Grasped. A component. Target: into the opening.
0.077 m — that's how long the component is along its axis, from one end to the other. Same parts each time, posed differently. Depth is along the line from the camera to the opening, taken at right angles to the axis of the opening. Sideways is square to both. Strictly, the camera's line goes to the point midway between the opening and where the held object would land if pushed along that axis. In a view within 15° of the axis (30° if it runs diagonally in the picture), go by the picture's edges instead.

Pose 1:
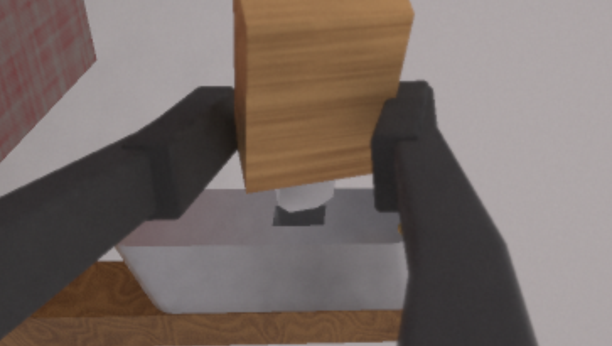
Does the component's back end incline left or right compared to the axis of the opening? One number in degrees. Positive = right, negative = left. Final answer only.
+10.4
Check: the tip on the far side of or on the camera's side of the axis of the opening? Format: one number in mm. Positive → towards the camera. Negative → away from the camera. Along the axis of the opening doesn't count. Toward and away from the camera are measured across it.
+6
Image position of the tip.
(302, 204)

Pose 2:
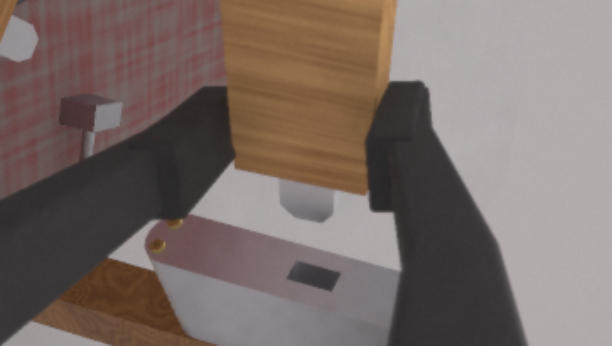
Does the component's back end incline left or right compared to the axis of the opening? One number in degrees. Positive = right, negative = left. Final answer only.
+7.4
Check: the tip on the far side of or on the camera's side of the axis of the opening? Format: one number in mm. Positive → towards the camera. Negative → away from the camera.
+2
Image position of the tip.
(309, 215)
